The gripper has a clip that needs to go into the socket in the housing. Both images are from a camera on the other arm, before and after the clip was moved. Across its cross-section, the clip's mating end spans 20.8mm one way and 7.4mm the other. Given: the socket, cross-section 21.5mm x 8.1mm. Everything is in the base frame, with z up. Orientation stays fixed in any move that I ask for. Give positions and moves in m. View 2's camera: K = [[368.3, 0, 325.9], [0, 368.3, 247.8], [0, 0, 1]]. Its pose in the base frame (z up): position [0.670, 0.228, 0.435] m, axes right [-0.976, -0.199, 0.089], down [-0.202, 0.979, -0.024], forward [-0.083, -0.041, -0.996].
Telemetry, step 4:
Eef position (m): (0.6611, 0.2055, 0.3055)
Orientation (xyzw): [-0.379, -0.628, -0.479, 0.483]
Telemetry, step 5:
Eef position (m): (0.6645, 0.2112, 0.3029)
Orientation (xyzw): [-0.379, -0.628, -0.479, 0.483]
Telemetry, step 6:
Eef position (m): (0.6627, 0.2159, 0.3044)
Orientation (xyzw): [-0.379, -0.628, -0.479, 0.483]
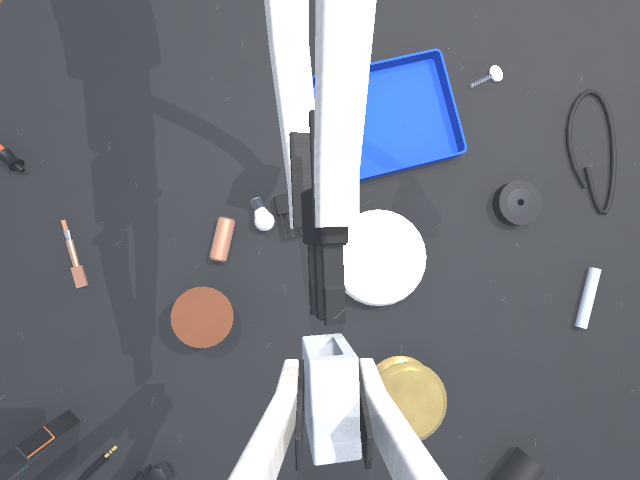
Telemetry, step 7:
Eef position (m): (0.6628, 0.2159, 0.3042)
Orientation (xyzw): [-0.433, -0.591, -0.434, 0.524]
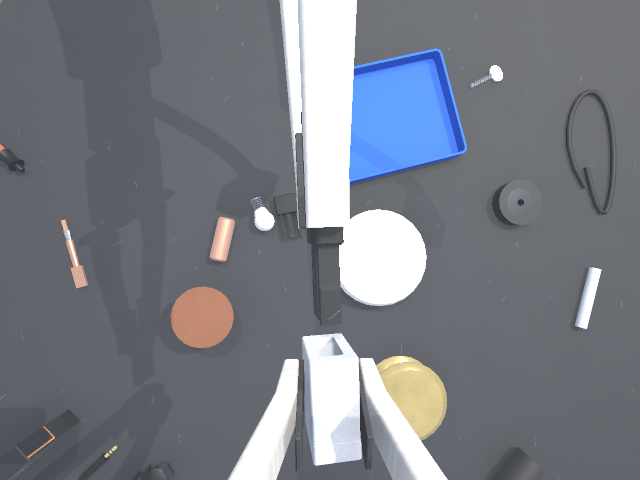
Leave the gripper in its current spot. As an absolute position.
(0.6628, 0.2159, 0.3042)
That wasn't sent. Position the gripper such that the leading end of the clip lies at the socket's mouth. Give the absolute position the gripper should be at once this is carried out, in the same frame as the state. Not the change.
(0.6606, 0.2258, 0.3032)
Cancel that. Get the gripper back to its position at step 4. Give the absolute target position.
(0.6611, 0.2055, 0.3055)
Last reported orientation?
[-0.433, -0.591, -0.434, 0.524]
